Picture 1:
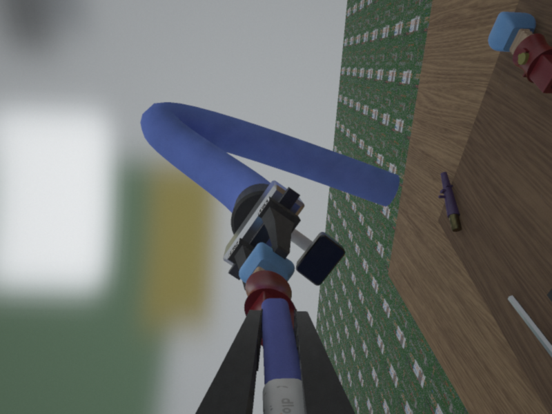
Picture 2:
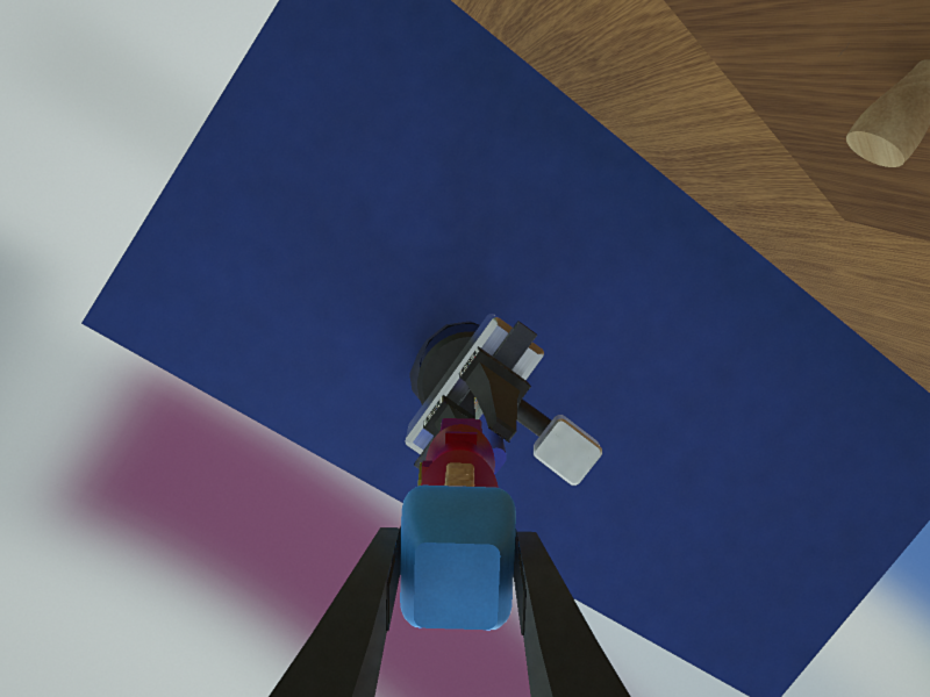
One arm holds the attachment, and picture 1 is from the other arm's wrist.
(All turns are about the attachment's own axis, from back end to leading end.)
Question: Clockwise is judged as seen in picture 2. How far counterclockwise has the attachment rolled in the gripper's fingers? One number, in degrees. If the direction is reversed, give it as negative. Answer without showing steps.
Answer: 0
